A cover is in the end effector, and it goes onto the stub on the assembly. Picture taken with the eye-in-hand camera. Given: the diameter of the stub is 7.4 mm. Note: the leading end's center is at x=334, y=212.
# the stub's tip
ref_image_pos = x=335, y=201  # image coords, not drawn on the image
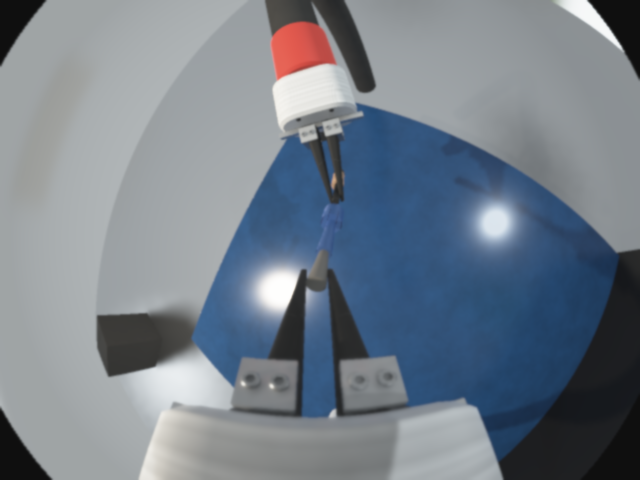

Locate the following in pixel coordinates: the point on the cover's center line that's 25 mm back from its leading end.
x=330, y=227
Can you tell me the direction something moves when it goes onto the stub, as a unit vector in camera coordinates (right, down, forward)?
[0.12, -0.52, 0.85]
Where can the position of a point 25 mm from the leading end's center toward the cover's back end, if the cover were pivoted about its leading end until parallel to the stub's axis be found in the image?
x=332, y=226
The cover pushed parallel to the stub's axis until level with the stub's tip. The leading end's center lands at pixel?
x=335, y=199
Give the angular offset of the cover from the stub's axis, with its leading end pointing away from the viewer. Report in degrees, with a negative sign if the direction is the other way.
-1
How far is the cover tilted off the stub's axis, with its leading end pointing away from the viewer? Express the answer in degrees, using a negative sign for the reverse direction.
-1
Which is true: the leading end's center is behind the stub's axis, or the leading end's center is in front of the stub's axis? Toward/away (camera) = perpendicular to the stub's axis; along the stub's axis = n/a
In front
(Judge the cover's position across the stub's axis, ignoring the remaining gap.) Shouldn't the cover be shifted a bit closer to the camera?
No
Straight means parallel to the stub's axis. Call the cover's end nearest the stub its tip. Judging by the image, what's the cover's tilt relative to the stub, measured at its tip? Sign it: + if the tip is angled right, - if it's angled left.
3°
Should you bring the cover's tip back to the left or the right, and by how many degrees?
The left, 3°
